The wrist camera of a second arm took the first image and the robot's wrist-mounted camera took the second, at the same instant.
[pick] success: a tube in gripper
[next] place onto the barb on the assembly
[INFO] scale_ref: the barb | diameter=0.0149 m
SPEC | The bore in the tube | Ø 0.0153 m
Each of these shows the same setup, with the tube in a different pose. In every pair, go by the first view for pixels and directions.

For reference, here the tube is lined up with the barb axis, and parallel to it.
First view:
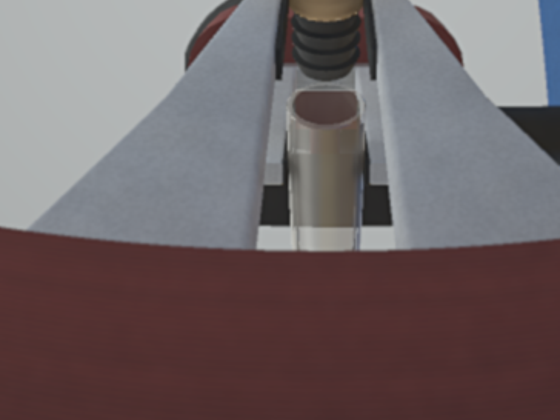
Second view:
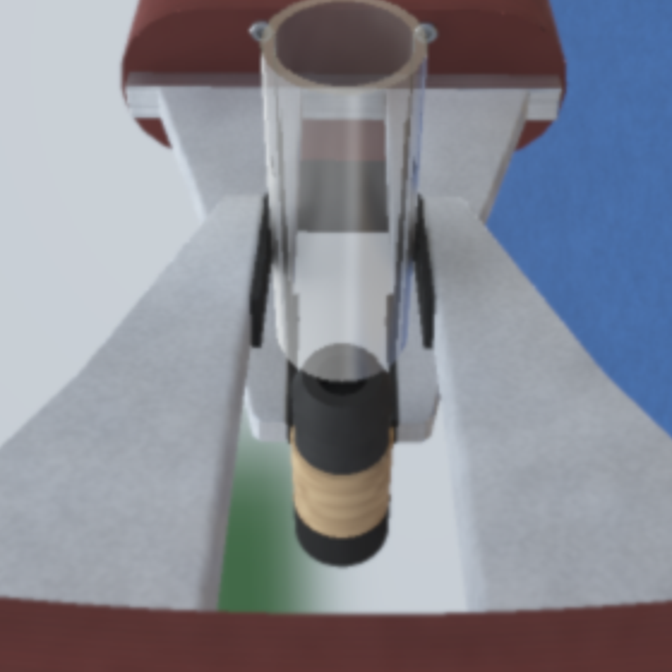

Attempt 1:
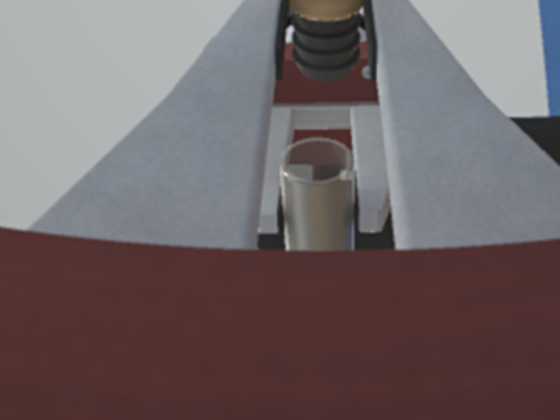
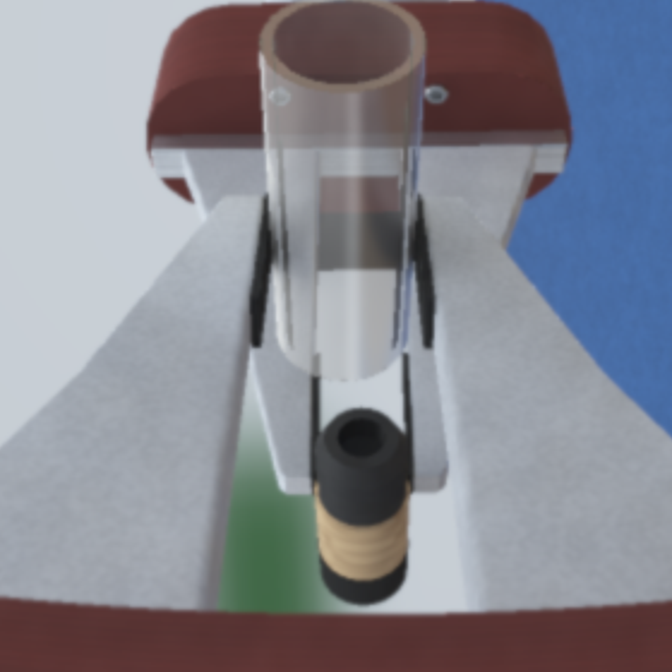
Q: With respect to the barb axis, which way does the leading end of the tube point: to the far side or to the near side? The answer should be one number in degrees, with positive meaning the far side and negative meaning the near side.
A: 0
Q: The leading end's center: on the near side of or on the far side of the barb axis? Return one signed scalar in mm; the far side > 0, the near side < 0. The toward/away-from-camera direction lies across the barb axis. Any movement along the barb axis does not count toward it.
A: 0.7
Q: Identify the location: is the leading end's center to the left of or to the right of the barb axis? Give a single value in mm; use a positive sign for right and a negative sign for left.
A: -2.2

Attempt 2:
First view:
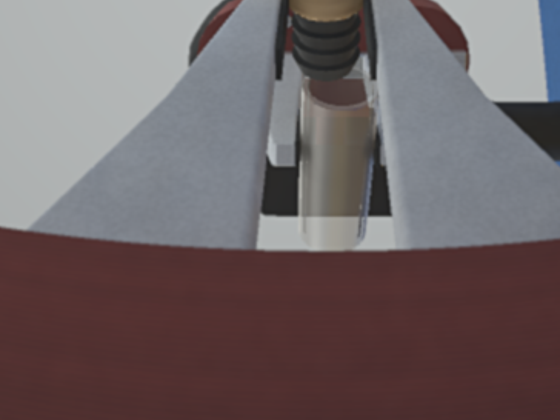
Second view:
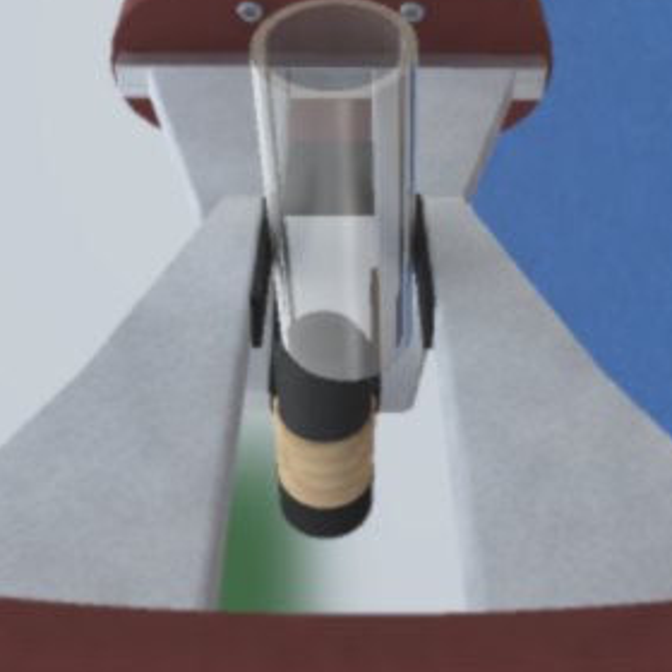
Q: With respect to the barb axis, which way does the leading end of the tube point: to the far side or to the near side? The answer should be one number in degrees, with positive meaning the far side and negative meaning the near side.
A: -1
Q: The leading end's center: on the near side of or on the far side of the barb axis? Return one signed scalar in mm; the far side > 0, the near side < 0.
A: 4.3
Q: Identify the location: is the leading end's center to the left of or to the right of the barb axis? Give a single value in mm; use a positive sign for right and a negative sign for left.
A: 3.3
